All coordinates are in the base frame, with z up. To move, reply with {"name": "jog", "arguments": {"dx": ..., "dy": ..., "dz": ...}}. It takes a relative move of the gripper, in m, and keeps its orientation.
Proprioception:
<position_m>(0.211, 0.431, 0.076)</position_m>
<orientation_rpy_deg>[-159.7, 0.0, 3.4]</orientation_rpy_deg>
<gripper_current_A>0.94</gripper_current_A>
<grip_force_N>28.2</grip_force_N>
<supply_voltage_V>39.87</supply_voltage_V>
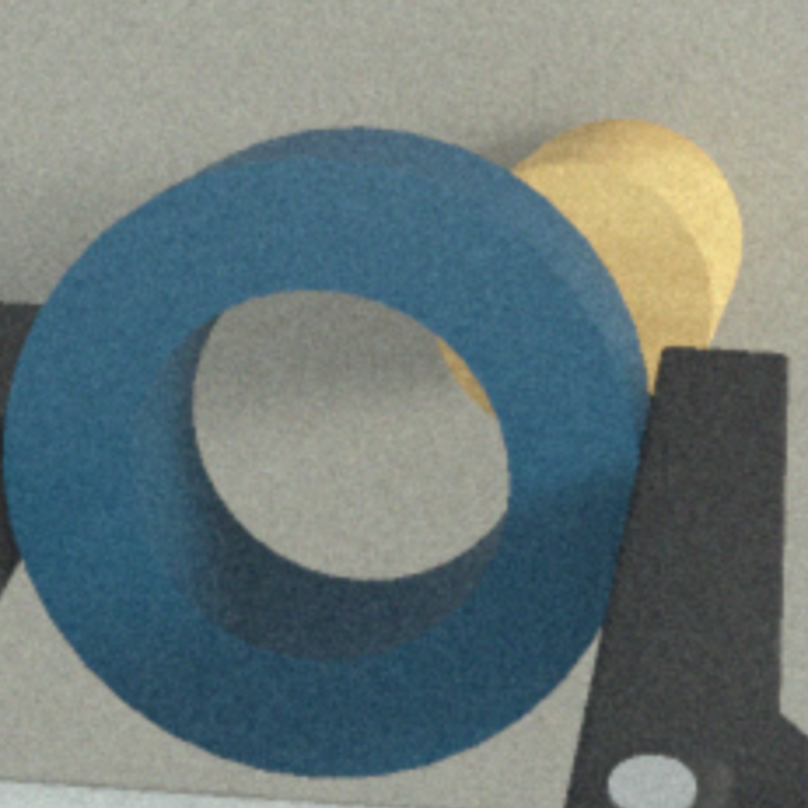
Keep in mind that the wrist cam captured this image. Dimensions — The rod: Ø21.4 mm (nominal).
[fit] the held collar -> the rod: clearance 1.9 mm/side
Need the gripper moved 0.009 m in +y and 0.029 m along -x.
{"name": "jog", "arguments": {"dx": -0.029, "dy": 0.009, "dz": 0.000}}
